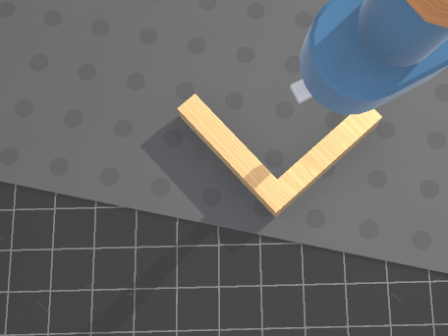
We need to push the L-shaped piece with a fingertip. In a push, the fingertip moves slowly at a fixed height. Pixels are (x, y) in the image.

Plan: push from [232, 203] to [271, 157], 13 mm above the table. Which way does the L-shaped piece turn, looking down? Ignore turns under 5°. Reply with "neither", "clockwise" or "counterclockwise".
neither
